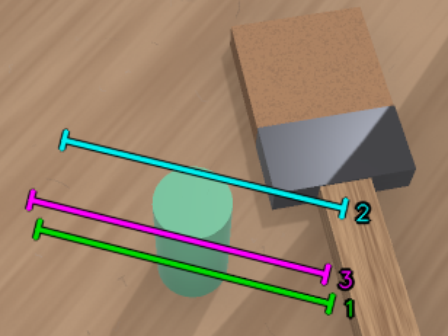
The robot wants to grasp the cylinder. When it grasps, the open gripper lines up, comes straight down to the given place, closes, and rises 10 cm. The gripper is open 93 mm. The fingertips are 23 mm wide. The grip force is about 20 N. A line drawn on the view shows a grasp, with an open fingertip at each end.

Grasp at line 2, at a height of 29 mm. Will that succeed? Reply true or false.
false
